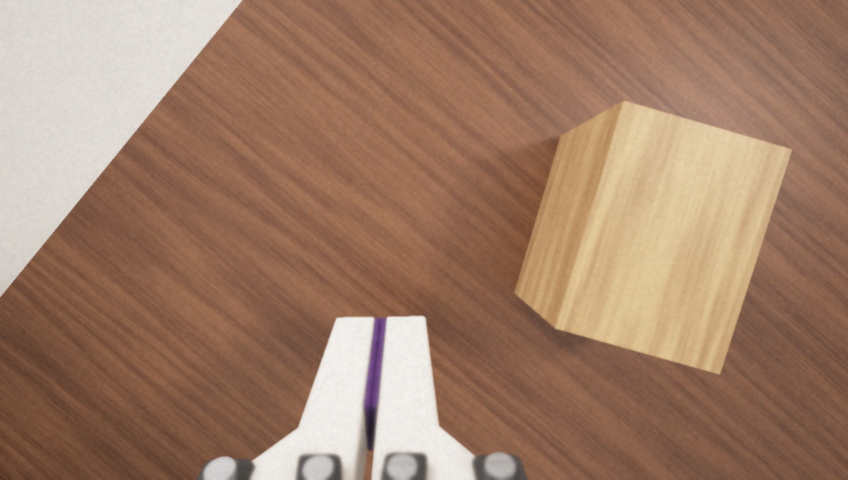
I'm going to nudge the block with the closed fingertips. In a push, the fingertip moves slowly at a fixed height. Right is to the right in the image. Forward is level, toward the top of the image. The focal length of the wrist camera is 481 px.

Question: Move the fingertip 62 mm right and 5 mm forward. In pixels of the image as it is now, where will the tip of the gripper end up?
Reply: (639, 318)

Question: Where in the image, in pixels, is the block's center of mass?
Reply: (626, 234)

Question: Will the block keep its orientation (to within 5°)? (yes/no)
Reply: no
